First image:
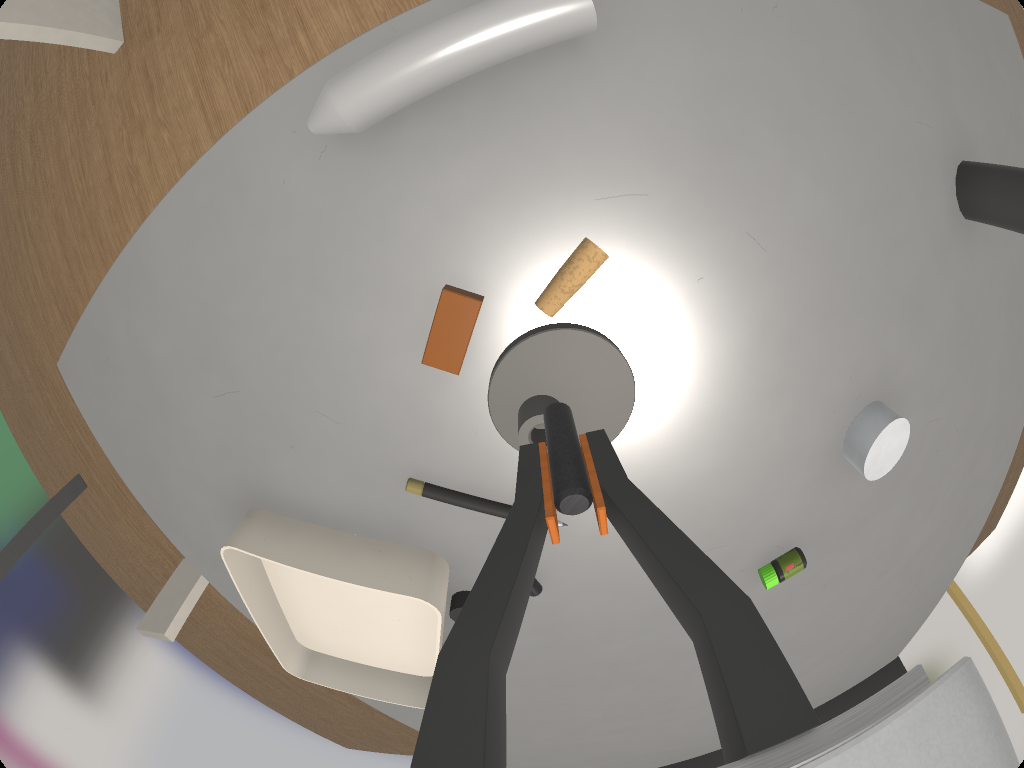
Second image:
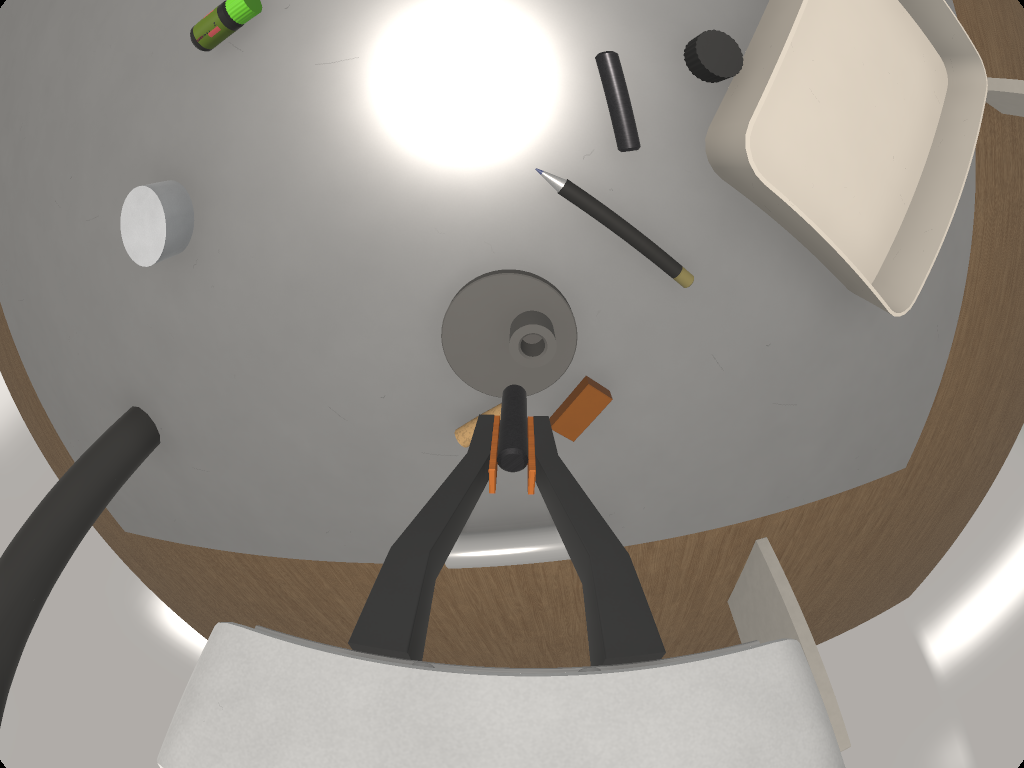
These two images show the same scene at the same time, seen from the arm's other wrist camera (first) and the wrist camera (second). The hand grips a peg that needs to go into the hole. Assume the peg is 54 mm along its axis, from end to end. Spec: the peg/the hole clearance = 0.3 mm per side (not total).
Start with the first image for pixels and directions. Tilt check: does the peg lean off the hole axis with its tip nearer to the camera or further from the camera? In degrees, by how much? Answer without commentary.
2.4° nearer

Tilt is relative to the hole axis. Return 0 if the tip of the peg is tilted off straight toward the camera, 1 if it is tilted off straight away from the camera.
0

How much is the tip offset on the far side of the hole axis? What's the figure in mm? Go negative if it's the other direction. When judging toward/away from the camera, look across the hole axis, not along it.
-19.8
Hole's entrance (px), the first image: (543, 436)
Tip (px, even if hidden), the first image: (557, 412)
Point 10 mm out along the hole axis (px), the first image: (545, 448)
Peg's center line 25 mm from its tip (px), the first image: (564, 448)
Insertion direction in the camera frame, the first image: [0.01, -0.41, 0.91]
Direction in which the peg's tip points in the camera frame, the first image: [0.00, -0.45, 0.89]
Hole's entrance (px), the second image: (532, 346)
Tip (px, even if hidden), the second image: (514, 393)
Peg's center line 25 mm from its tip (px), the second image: (513, 421)
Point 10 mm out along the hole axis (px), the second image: (533, 355)
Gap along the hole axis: 14.5 mm
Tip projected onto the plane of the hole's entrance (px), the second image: (514, 379)
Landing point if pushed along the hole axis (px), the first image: (554, 397)

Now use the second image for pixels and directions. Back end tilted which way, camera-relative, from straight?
Toward the camera.

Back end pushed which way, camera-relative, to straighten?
Away from the camera.
